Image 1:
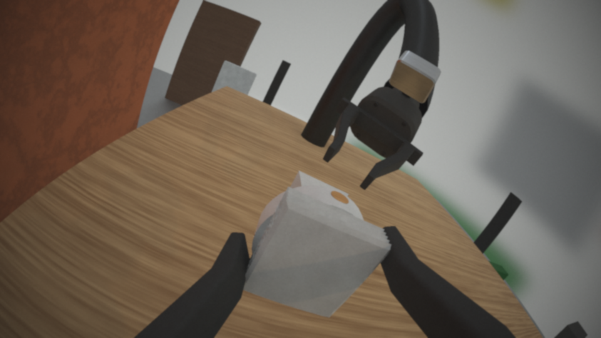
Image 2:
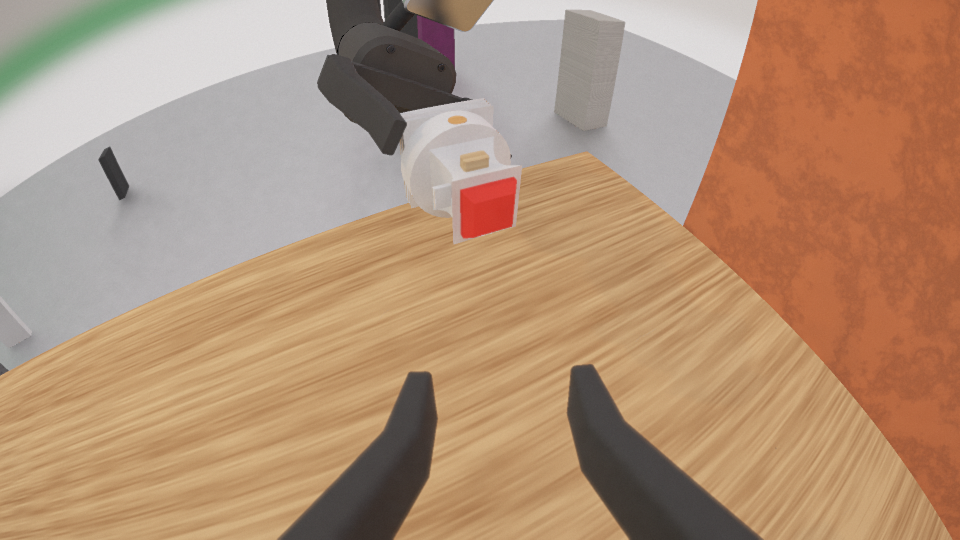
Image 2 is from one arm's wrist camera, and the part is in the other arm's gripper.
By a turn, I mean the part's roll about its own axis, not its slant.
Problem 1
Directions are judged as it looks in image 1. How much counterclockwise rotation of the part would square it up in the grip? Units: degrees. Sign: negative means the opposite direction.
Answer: 29

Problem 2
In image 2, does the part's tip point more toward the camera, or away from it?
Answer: Toward

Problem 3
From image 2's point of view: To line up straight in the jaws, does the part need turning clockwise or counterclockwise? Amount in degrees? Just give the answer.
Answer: 29° clockwise

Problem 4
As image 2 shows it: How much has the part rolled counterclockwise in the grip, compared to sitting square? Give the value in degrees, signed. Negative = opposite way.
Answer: 29
